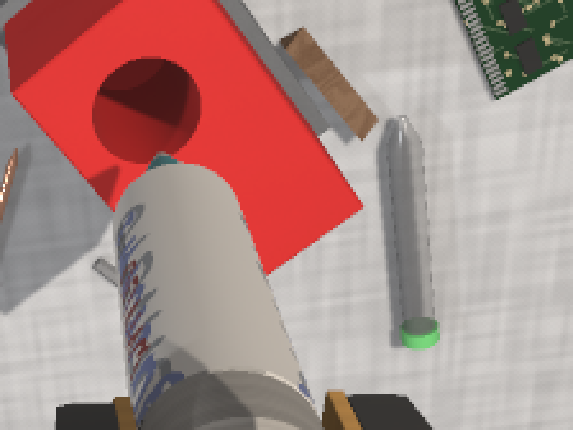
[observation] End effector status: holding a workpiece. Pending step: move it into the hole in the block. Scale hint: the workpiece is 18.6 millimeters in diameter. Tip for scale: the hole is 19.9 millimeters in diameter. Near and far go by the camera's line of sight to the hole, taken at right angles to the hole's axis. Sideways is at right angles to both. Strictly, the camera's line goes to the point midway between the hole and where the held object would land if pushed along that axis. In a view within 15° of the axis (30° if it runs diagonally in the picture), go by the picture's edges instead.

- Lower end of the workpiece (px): (160, 157)
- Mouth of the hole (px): (146, 111)
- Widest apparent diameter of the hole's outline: 112 px
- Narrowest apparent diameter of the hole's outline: 102 px
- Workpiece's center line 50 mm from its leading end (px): (185, 266)
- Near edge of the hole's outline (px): (128, 61)
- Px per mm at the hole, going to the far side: 5.2
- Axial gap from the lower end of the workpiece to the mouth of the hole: 20 mm
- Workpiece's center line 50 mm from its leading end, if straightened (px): (211, 296)
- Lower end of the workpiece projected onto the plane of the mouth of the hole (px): (146, 116)

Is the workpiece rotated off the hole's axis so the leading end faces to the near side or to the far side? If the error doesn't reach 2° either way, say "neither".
Far side

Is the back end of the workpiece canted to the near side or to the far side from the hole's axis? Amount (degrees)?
Near side, 6.4°

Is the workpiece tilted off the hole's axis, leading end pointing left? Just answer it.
No

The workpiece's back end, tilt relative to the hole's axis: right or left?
Left

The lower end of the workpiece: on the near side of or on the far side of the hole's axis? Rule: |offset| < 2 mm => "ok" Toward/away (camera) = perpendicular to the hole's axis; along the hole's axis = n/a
ok

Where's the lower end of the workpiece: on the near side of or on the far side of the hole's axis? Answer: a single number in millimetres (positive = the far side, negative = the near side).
+1
